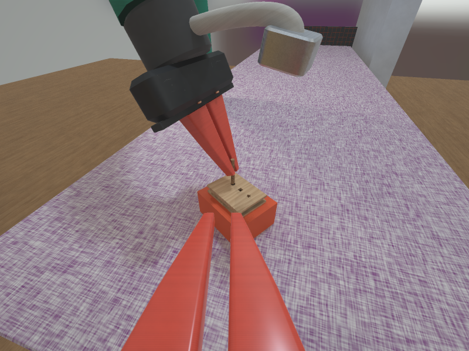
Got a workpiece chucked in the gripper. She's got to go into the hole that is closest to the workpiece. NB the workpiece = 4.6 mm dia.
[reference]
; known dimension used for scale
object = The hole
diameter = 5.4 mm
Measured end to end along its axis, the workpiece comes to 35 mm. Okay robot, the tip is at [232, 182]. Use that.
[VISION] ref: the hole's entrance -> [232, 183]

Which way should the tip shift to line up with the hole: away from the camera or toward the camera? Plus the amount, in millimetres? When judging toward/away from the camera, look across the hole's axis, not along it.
0.0 mm
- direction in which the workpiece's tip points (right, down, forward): [0.00, 0.79, 0.62]
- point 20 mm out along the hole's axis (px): [232, 171]
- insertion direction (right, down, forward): [0.00, 0.79, 0.62]
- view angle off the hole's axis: 50 degrees
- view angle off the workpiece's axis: 50 degrees
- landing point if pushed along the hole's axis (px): [232, 183]
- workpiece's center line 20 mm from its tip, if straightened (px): [232, 169]
